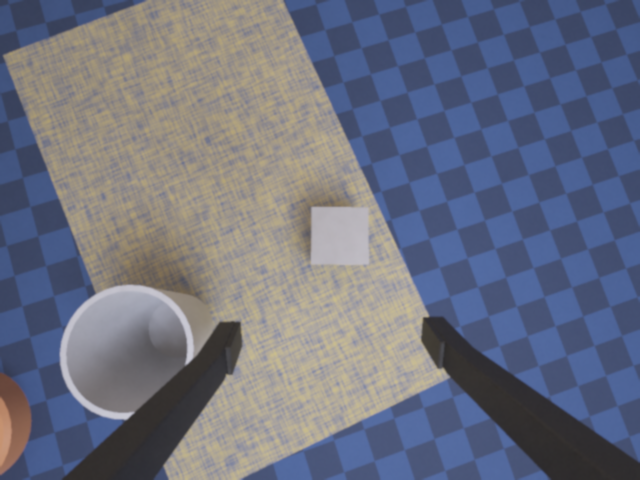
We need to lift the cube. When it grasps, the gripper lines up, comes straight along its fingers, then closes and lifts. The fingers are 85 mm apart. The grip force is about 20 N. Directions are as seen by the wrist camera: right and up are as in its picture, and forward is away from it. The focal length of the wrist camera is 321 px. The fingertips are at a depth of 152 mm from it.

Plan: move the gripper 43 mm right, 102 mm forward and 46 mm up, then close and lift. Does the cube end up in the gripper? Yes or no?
No
